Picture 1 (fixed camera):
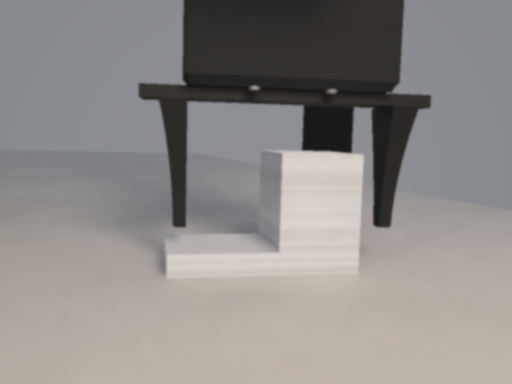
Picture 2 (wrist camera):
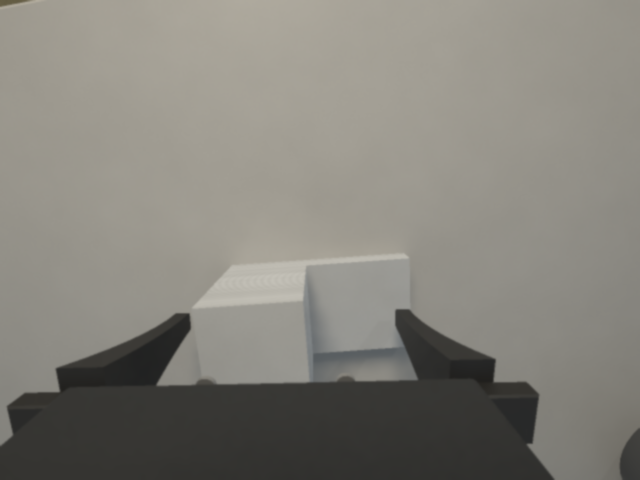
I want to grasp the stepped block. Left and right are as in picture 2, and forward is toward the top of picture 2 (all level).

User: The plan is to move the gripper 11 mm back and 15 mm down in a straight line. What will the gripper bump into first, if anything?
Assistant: The stepped block
